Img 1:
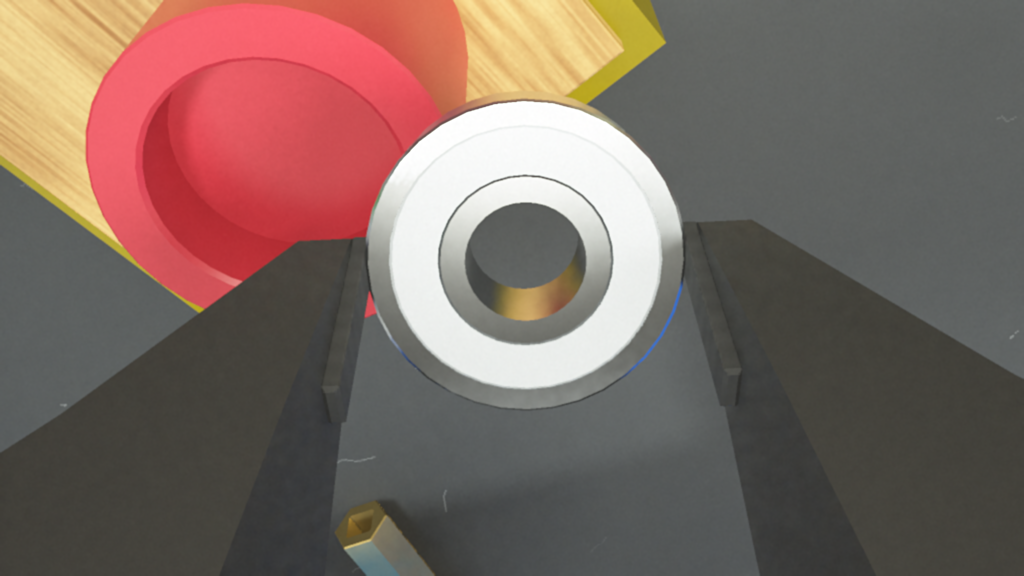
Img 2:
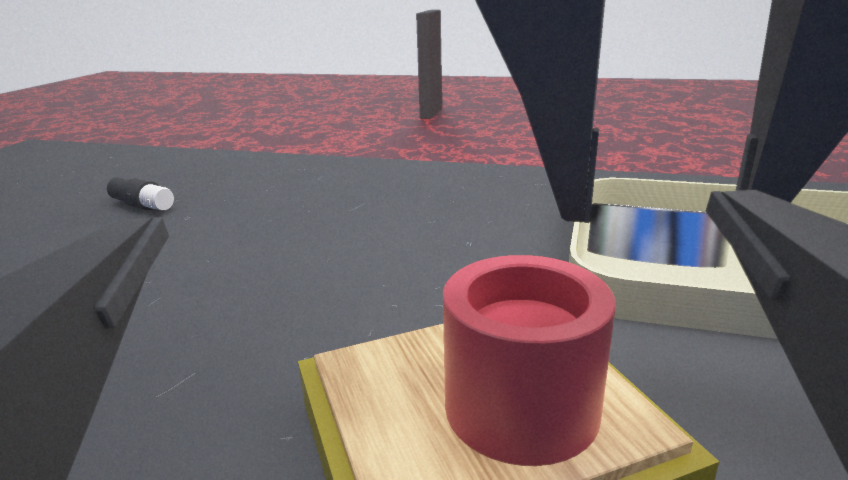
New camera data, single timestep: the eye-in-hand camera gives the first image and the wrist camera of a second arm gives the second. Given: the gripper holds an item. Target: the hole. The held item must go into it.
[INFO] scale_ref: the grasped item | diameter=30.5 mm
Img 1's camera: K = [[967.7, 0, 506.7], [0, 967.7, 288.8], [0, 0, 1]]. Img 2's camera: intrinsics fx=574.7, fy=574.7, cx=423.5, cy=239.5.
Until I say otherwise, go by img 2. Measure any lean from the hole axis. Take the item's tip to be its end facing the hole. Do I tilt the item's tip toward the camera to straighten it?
No.

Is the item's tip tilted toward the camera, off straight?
Yes.

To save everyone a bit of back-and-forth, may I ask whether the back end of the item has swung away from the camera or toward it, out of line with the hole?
Away

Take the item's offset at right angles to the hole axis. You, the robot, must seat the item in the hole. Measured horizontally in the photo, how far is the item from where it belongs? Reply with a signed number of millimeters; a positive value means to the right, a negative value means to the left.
+29.1 mm

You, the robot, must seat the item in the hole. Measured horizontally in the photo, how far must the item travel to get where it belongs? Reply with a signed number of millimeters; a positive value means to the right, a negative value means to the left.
-29.1 mm

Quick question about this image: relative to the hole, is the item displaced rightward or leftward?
It's displaced rightward.
